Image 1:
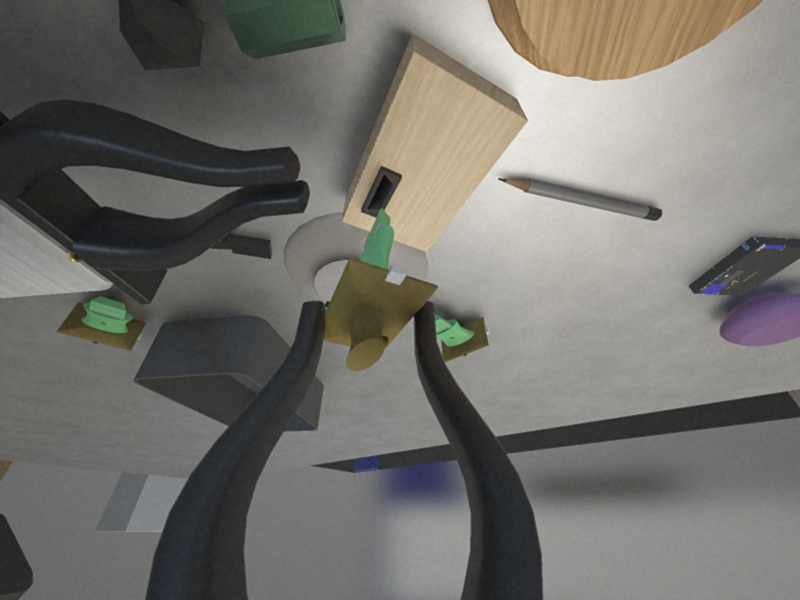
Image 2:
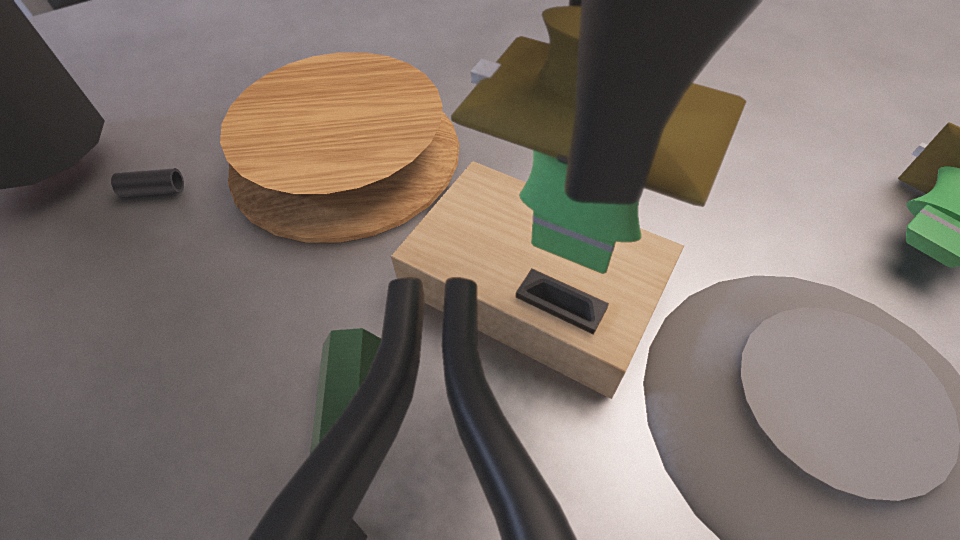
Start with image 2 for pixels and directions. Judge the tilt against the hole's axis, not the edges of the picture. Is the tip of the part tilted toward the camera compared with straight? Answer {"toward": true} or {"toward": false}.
{"toward": false}
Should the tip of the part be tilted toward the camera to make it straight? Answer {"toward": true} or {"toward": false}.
{"toward": true}
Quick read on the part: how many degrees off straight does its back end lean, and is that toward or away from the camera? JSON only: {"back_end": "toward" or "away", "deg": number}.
{"back_end": "toward", "deg": 2}
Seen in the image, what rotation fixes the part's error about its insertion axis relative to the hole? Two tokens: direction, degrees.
clockwise 2
